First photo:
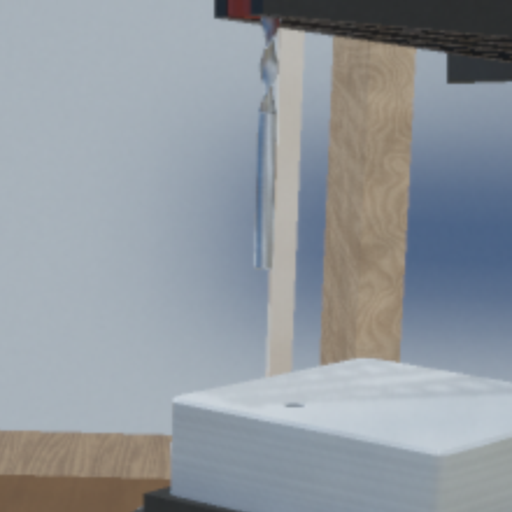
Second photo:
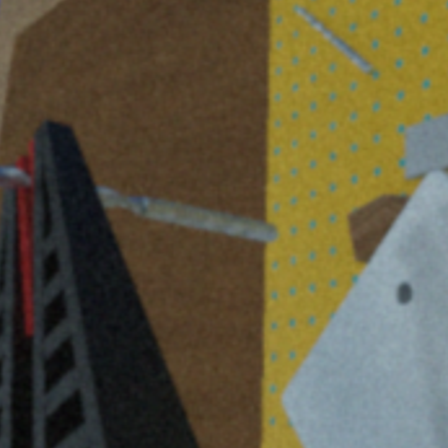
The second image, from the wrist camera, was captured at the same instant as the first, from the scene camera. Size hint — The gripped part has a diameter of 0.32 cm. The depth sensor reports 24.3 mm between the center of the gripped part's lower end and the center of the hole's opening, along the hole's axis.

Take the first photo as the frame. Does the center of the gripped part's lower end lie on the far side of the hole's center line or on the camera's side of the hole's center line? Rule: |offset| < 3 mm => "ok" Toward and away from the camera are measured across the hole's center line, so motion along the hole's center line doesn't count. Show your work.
The first photo: leading end at (263, 269), hole at (294, 405)
The second photo: leading end at (272, 233), hole at (403, 293)
Let g be the gap along the axis, d the offset away from the first photo's camera, and s the offset to the right in the first photo
s ≈ -6.3 mm
In the first photo it looks 22.9 mm out along the axis: 0.98 g + 0.2 d = 22.9
In the second photo it looks 21.5 mm out along the axis: 0.76 g - 0.65 d - 0.03 s = 21.5
Solving: g = 24.3 mm, d = -4.4 mm
So: Camera's side
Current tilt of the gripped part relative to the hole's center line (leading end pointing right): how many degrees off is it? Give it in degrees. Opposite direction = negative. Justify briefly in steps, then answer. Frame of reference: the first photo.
Leading end at (263, 269)
30 mm back along its center line: (268, 89)
If it were straight, that would be at (269, 89)
The difference has a component of 1.1 px left
At about 5.97 px/mm, that's 1.1 / 5.97 = 0.2 mm
Its back end leans asin(0.2 / 30) = 0° that way
So: 0
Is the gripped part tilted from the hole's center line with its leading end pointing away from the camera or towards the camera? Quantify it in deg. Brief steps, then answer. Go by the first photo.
If it were straight, the gripped part would be seen about 82° from end-on
It's seen about 89° from end-on
Its back end leans 89 - 82 = 7° away from the camera, so its leading end points towards the camera
So: Towards, 7 degrees
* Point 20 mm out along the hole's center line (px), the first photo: (299, 291)
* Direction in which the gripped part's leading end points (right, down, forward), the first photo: [-0.03, 0.99, 0.16]
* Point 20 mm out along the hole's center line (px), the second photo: (304, 276)
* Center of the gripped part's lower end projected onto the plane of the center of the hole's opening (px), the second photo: (391, 256)
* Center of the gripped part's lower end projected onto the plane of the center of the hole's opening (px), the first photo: (258, 408)
